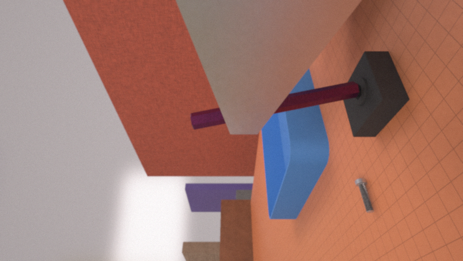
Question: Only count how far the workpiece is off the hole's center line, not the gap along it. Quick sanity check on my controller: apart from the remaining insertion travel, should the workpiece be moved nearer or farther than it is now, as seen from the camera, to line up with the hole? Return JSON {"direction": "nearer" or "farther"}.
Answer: {"direction": "farther"}
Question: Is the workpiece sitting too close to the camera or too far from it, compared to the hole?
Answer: Too close
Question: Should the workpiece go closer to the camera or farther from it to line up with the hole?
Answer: Farther
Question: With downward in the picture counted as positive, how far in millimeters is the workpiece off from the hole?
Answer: -1.4 mm
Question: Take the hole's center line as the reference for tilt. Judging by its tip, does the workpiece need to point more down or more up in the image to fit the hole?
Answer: down
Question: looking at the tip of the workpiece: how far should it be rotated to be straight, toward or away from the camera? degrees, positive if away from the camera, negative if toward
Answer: -4°
